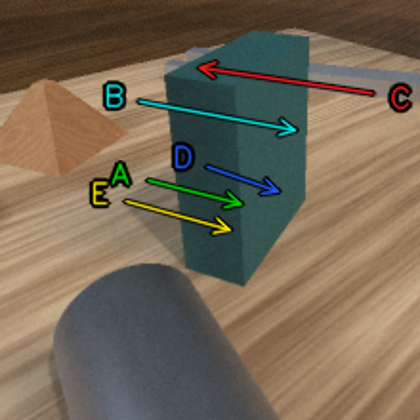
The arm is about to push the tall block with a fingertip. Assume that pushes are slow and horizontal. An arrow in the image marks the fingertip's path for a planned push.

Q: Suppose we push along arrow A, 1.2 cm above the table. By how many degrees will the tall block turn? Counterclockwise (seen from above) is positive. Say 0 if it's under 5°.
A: 0
